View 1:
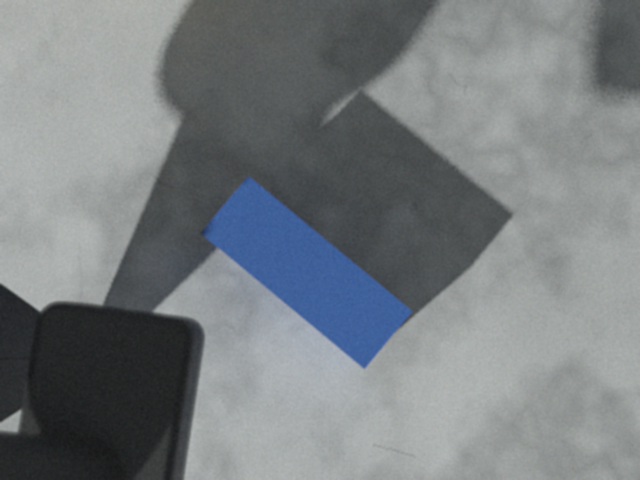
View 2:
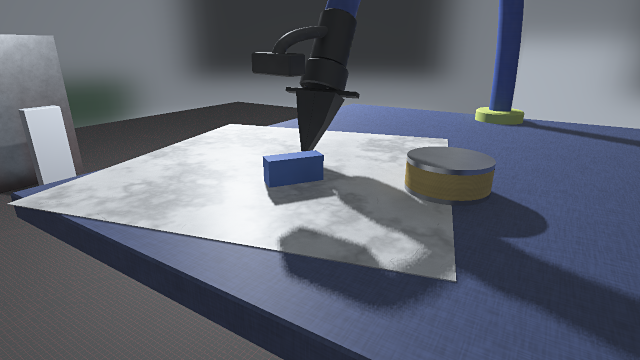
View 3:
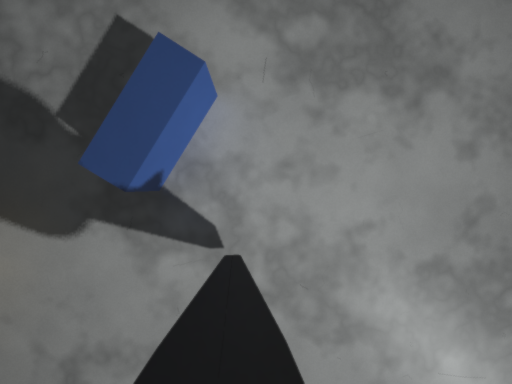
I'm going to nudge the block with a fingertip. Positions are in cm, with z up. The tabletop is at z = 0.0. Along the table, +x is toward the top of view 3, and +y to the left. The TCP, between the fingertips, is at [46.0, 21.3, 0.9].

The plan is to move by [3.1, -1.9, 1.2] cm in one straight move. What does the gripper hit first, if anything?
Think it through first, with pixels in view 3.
Path of the gripper's tip: [233, 260] to [273, 201]
Height above the table: 0.9 cm to 2.1 cm
Nothing is in the way.
Answer: Nothing

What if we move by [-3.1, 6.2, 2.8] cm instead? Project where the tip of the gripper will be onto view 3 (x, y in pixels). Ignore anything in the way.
[58, 375]
